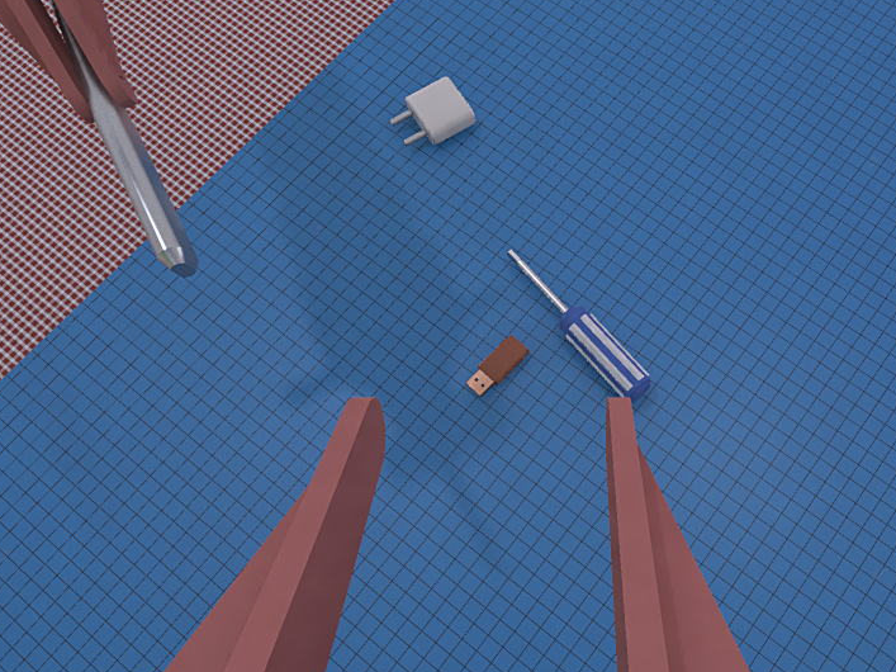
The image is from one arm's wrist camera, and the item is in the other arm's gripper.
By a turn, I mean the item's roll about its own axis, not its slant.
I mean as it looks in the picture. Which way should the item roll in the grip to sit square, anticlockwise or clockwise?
Clockwise

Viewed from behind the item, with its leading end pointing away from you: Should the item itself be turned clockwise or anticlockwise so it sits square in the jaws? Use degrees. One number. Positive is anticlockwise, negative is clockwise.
5

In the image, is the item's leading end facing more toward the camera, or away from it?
Toward

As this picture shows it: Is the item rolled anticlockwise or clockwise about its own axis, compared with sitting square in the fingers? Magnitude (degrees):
Anticlockwise, 5°
